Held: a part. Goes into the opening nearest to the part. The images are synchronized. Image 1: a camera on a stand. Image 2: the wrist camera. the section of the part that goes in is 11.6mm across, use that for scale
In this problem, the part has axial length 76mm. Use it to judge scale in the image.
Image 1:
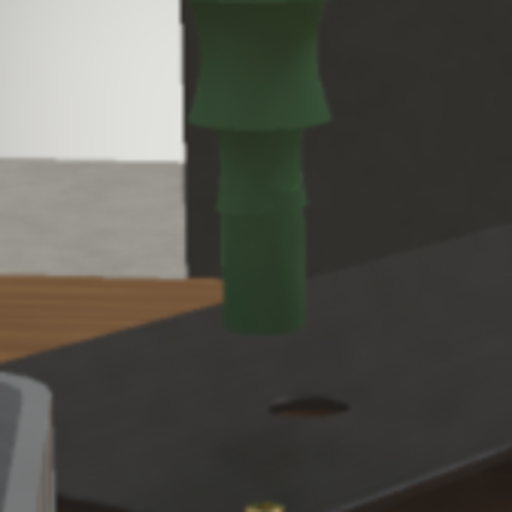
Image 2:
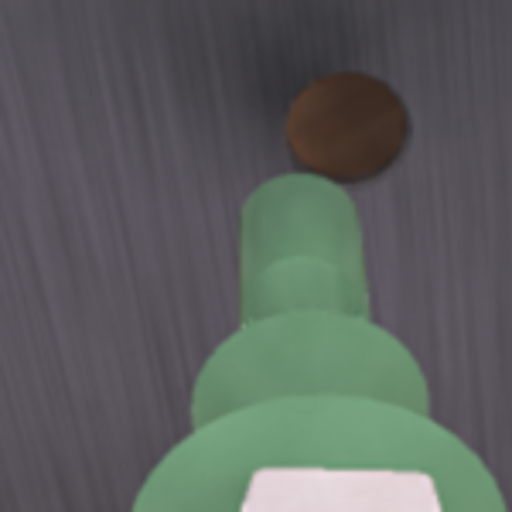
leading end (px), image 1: [264, 326]
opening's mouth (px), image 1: [309, 405]
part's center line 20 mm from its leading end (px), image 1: [261, 189]
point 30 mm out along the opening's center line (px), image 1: [305, 201]
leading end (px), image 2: [299, 226]
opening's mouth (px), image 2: [347, 132]
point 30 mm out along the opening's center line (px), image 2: [364, 298]
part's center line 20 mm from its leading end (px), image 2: [306, 344]
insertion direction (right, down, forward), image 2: [-0.07, -0.69, 0.72]
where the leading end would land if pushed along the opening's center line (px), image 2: [295, 166]
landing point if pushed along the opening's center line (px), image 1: [266, 405]

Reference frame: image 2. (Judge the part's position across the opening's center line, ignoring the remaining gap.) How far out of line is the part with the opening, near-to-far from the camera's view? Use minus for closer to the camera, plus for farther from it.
+3.2 mm

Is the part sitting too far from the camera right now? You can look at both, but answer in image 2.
Yes

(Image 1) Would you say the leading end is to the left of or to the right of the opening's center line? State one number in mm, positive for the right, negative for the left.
-6.1

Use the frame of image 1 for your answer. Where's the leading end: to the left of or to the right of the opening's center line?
left
